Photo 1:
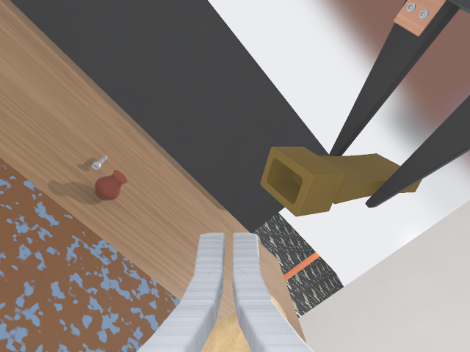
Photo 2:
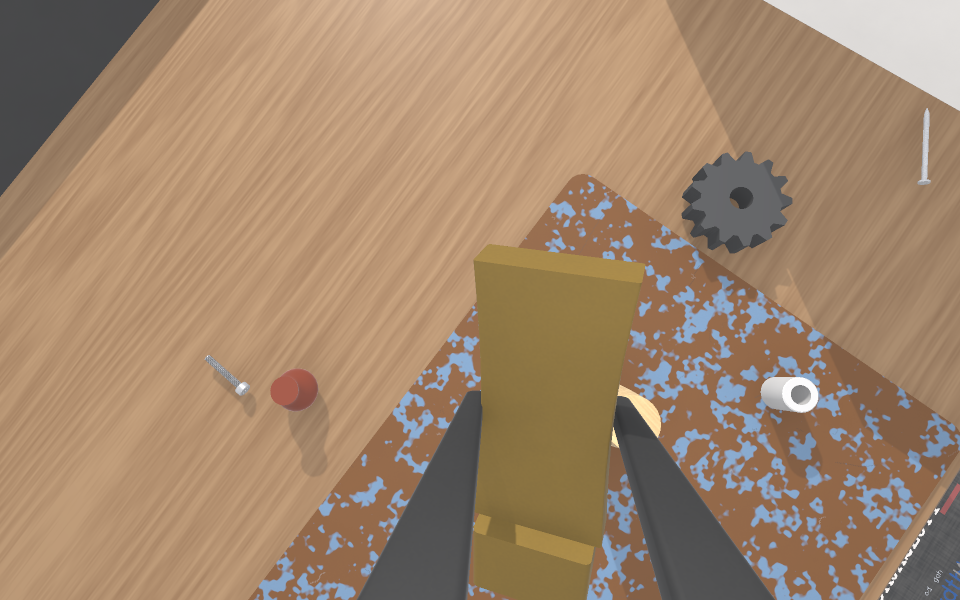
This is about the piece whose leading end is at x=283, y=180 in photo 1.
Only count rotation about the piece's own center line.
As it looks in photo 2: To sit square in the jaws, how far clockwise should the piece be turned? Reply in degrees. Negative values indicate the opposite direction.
-16.3
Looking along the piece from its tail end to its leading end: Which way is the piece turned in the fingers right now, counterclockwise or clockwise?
Clockwise
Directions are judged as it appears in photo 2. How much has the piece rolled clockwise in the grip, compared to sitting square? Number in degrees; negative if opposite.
16.3
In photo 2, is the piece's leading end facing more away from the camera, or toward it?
Away
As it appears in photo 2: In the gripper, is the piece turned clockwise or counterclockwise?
Clockwise
